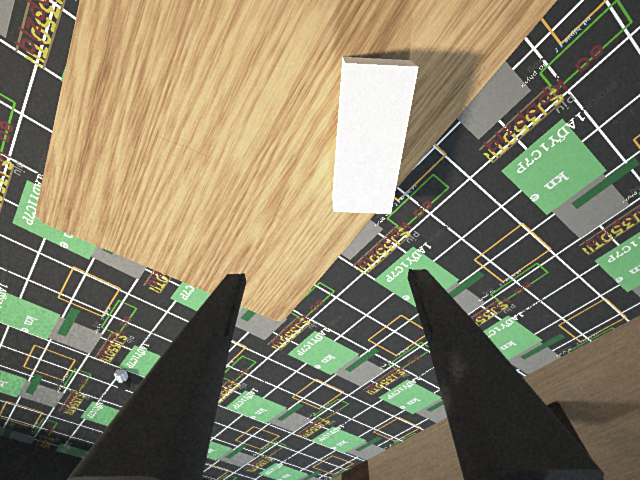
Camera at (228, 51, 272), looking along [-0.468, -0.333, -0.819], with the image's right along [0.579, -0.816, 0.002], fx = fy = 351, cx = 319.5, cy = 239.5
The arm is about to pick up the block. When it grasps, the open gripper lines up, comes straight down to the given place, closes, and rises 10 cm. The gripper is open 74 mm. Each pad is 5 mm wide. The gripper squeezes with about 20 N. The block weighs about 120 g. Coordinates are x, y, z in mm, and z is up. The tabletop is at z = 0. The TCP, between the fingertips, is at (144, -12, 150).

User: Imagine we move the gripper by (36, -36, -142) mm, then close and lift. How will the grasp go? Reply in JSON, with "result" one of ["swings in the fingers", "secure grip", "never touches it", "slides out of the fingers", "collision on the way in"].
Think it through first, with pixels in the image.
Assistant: Open fingertips: (341, 147) and (437, 145)
Their height above the table: 8 mm
Way in: a finger hits the block at (342, 160).
Answer: {"result": "collision on the way in"}

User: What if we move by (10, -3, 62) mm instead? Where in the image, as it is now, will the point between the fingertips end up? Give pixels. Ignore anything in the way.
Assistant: (358, 395)

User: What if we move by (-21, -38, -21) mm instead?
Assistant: (358, 303)
